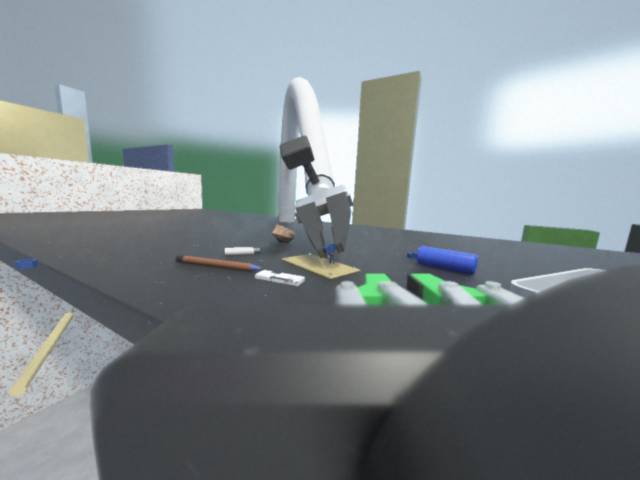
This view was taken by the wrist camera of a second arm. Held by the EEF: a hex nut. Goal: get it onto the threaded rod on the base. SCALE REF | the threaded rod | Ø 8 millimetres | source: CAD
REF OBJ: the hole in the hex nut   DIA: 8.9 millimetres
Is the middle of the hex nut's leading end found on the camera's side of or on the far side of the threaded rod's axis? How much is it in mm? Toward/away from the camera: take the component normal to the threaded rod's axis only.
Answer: Hard to tell from this view: probably between 19.0 mm to the camera's side and 3.0 mm to the far side. I'd look again from closer, or from another side.
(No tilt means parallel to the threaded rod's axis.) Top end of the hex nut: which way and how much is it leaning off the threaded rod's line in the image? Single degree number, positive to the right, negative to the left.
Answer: -21°
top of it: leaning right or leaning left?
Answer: left
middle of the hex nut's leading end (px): [331, 251]
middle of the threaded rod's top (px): [331, 252]
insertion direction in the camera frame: [-0.05, 0.98, 0.18]
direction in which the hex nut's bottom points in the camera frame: [0.32, 0.93, 0.17]
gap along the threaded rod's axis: 3.9 mm
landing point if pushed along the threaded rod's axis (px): [330, 254]
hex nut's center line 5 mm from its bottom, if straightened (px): [331, 247]
